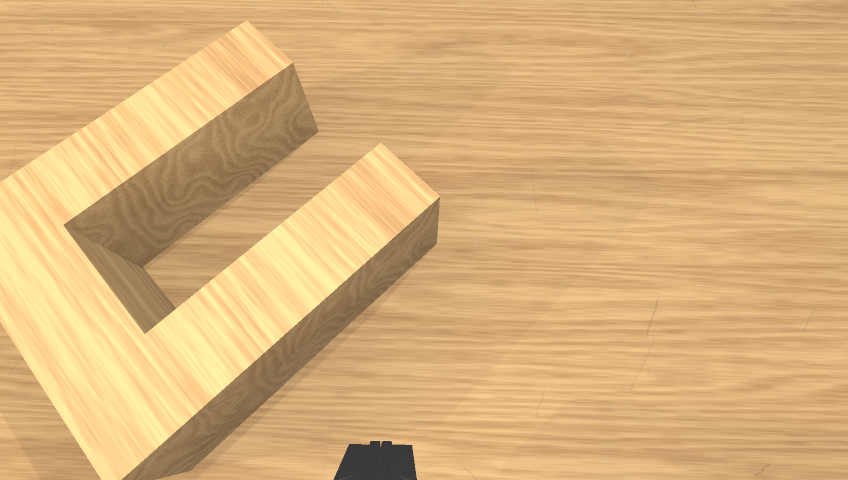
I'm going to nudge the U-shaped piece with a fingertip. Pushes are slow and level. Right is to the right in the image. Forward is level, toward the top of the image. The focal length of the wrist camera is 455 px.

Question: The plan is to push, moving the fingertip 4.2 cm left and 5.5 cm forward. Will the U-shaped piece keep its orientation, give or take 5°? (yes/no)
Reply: no

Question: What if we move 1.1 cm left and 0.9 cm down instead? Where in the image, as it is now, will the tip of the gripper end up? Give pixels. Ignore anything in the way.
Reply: (340, 468)
